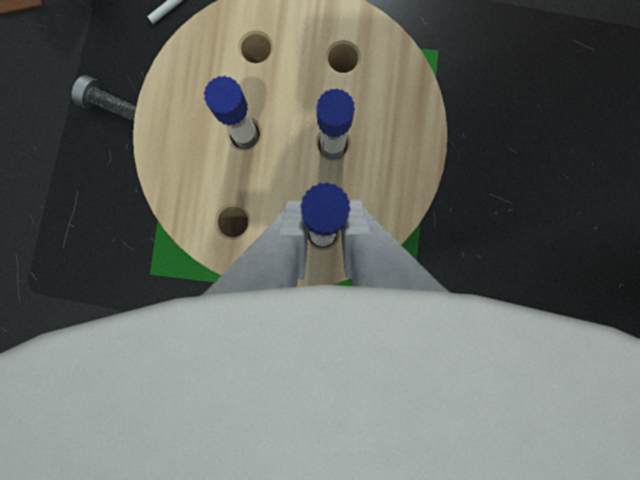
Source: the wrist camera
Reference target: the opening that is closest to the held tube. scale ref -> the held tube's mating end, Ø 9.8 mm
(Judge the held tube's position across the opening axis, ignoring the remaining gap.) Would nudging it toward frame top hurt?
No
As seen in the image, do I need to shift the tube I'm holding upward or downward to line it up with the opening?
upward
